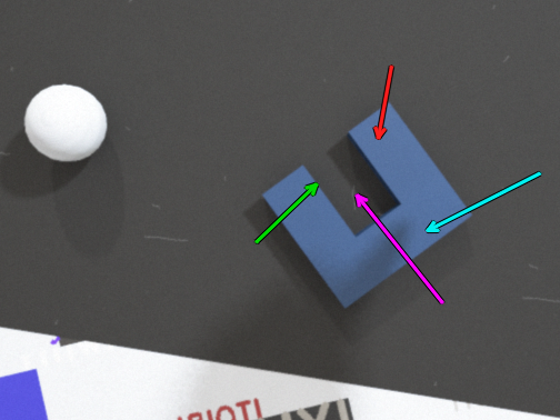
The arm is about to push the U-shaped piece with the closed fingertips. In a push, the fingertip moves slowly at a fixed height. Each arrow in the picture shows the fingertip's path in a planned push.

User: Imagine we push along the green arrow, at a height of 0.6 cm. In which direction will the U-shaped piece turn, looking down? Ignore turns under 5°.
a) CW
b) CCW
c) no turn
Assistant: a
